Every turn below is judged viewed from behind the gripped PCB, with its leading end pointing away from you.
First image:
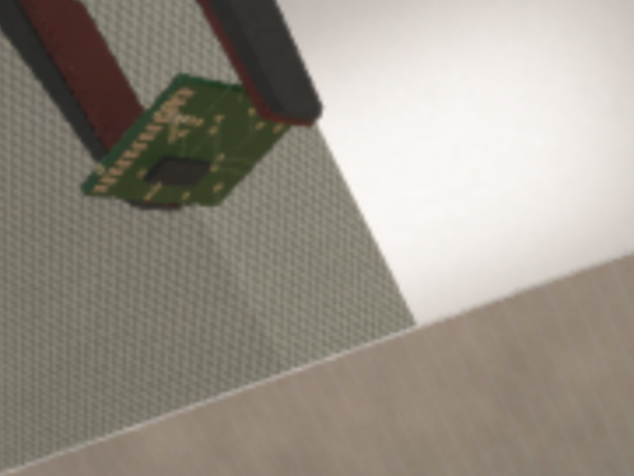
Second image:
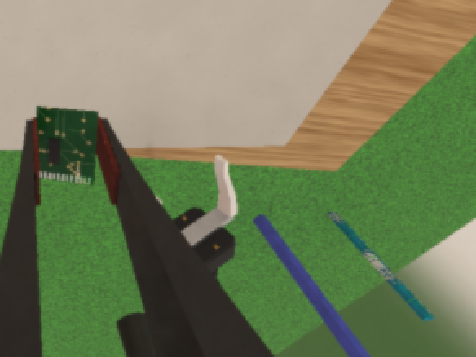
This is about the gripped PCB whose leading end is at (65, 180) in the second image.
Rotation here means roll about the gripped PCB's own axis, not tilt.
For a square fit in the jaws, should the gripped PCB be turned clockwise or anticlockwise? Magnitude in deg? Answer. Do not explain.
Anticlockwise, 11 degrees
